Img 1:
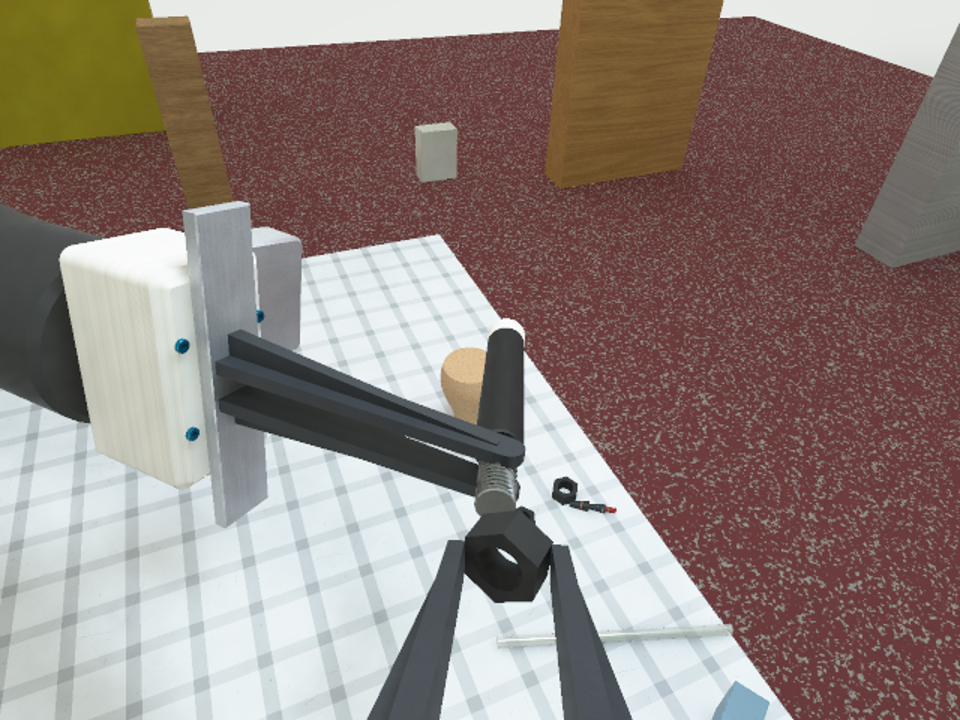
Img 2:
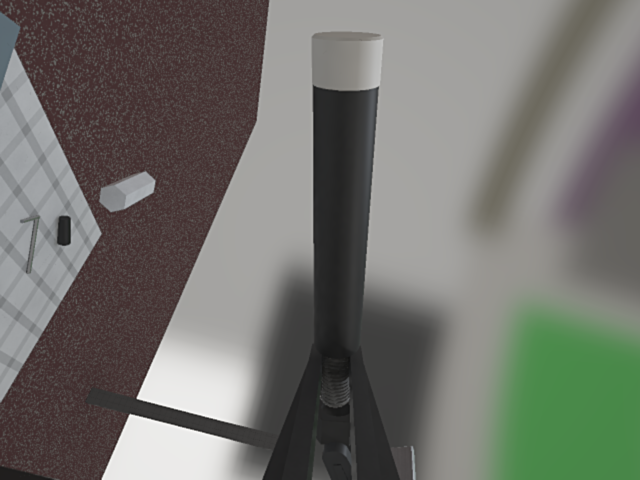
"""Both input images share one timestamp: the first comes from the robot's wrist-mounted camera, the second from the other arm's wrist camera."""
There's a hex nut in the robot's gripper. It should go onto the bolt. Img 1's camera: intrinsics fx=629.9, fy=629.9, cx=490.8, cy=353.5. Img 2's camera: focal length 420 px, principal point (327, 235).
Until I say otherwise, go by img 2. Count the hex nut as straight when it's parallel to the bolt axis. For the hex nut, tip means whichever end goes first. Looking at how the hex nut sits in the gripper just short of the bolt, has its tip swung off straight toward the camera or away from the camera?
Its tip has swung 23° away from the camera.
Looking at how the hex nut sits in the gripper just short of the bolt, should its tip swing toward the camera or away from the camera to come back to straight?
Its tip should swing 23° toward the camera.
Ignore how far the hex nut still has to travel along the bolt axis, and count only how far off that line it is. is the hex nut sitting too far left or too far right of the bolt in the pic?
too far right
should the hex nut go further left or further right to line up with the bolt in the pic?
further left
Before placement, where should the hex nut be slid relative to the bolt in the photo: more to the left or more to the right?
It should be slid more to the left.
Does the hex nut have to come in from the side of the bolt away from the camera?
Yes
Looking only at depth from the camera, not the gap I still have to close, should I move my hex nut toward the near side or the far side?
Toward the near side.
